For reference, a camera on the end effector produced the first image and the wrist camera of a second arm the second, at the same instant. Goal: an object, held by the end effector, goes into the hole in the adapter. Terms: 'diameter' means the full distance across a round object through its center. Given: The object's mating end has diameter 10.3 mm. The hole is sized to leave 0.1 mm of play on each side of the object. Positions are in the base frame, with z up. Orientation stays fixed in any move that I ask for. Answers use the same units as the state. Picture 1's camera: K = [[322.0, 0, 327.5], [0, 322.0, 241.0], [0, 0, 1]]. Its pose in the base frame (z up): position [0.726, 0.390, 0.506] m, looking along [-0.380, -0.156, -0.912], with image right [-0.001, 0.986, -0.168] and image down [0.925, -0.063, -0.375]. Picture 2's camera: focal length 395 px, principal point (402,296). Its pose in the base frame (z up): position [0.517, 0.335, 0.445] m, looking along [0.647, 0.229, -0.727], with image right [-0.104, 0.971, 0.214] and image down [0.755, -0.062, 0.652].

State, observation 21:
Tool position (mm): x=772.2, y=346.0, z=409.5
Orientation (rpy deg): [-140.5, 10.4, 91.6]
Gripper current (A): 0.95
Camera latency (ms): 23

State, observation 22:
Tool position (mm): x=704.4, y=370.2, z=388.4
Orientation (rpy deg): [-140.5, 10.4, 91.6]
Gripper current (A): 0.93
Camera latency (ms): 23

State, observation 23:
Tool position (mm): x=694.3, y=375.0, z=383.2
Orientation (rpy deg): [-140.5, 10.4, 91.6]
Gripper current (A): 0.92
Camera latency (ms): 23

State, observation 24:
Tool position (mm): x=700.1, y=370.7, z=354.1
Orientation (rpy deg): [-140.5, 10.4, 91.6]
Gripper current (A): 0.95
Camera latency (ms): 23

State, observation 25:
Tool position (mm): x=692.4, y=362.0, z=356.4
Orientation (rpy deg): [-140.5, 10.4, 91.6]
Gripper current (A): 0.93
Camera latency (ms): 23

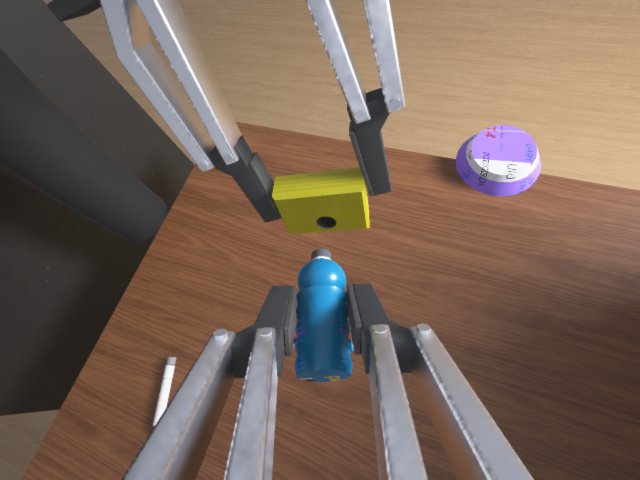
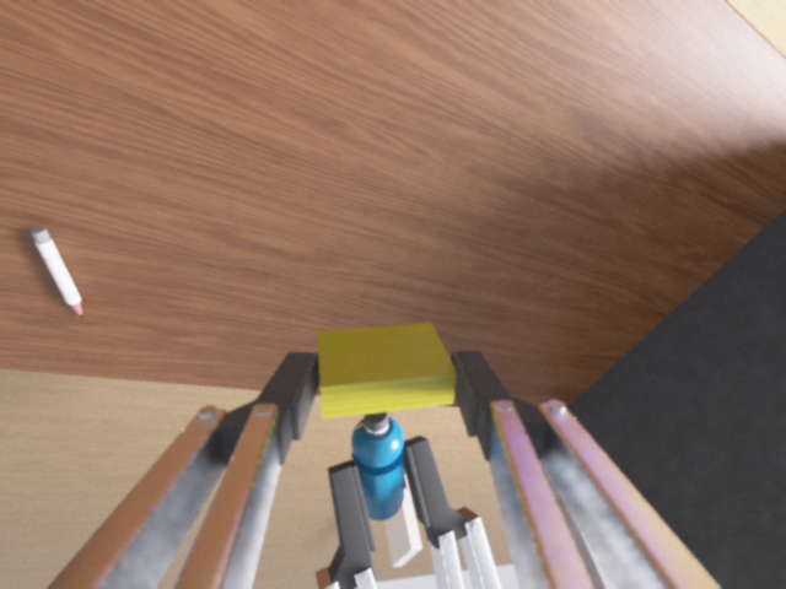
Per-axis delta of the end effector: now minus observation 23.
x=-1.9, y=-13.0, z=-26.8
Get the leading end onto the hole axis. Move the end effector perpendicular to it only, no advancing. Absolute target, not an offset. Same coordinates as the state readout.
x=692.8, y=363.6, z=354.6
